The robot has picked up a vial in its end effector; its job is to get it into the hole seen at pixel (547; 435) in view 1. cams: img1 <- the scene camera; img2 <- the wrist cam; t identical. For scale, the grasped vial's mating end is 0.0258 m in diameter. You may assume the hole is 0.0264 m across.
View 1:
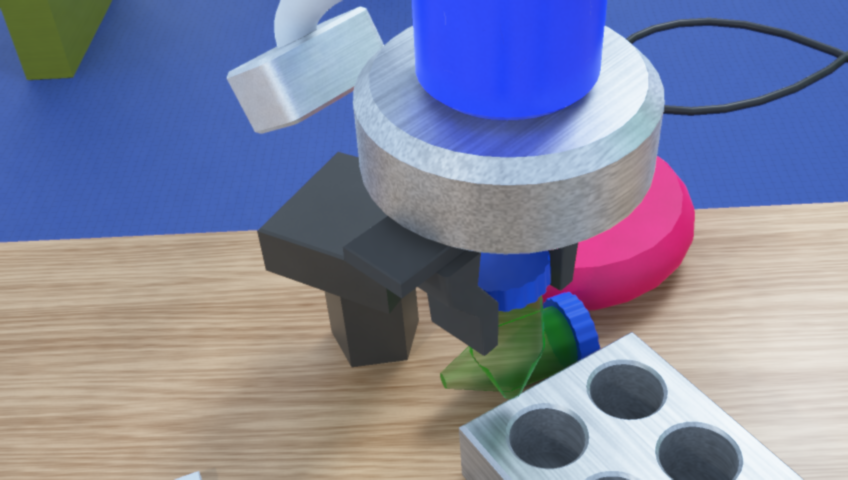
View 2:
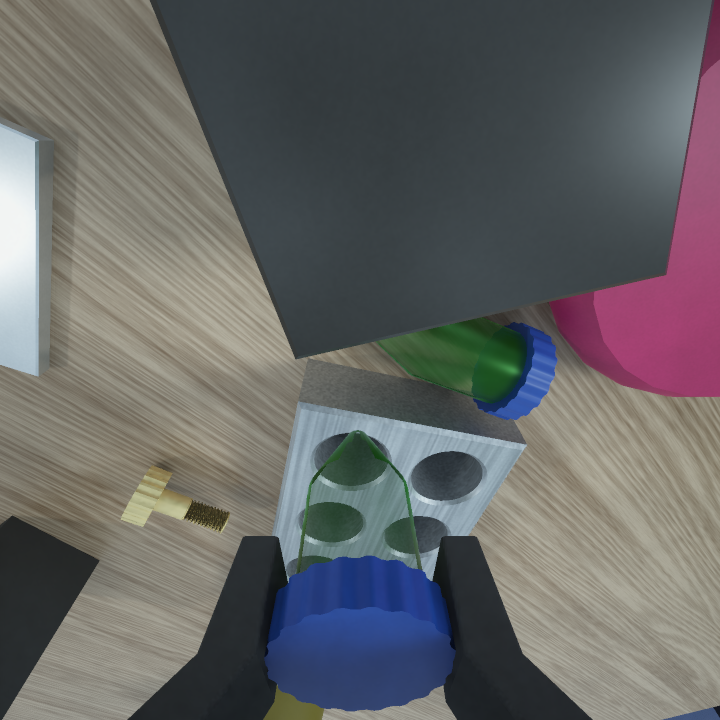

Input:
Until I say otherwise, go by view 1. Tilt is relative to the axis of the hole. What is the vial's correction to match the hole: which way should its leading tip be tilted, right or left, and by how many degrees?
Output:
Left, 3 degrees

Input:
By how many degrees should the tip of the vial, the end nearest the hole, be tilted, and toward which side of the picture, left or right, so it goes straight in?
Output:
3° to the left

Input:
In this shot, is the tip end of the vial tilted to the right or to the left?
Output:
It's tilted to the right.

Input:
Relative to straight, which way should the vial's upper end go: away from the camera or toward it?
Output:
Its upper end should go toward the camera.

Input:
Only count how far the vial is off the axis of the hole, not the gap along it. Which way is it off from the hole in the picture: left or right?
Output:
Left

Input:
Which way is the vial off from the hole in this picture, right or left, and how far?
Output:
Left, 13 mm

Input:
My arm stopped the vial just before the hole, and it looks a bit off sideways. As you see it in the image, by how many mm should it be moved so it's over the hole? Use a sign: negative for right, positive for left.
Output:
-13 mm

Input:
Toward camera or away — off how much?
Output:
13 mm away from the camera.
